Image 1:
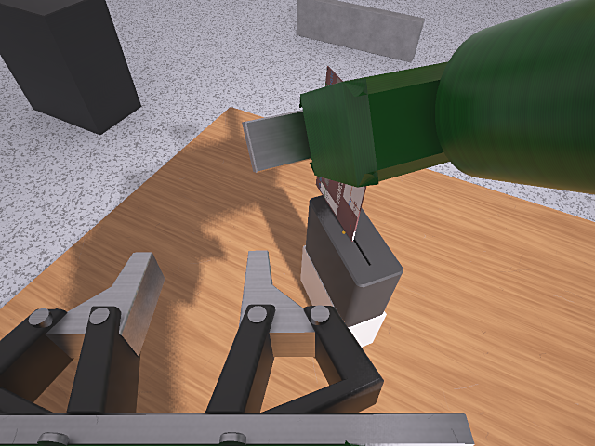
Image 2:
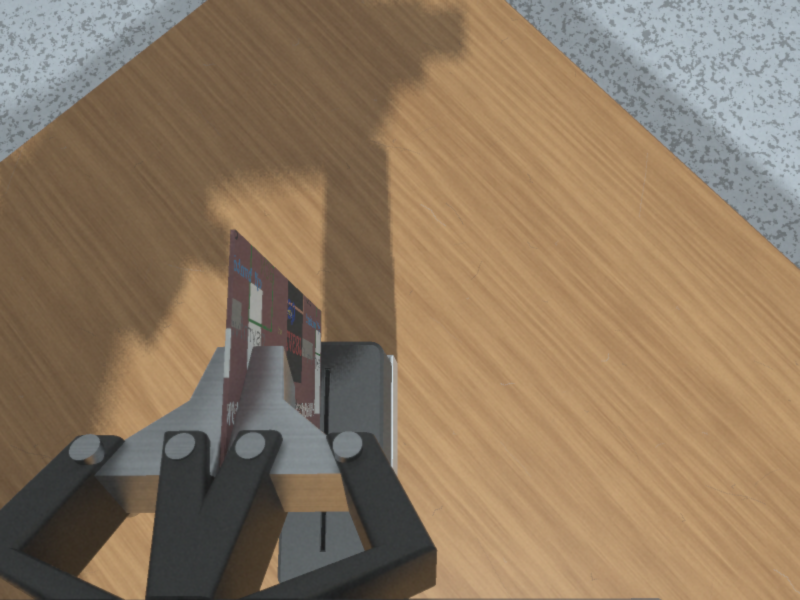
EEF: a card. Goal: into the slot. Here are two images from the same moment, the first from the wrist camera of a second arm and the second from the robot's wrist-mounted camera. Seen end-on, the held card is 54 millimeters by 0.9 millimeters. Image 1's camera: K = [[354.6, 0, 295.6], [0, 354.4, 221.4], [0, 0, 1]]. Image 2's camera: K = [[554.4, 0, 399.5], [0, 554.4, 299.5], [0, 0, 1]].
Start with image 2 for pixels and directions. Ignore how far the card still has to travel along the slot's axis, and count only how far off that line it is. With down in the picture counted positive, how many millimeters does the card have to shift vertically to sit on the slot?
18.7 mm
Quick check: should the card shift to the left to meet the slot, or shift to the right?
It should shift to the right.
